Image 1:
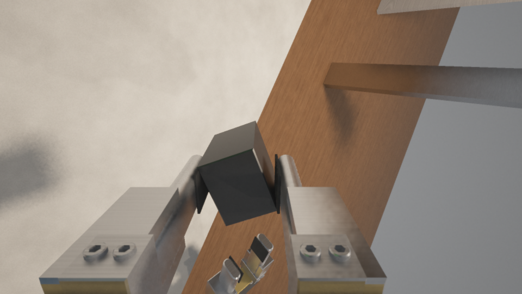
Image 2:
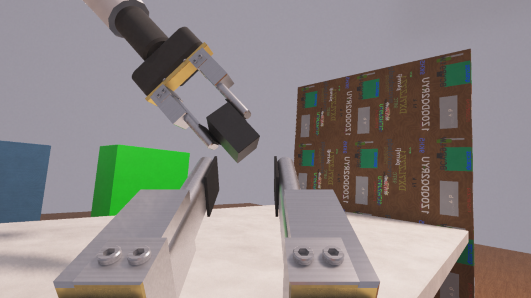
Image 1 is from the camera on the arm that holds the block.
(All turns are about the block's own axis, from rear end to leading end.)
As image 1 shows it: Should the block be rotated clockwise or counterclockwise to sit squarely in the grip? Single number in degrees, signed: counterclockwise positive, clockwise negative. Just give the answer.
-20
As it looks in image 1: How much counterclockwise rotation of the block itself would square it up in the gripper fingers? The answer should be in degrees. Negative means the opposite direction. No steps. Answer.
-20
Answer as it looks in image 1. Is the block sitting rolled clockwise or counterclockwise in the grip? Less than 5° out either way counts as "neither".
Counterclockwise
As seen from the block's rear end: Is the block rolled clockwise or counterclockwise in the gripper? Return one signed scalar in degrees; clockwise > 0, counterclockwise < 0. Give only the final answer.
-20
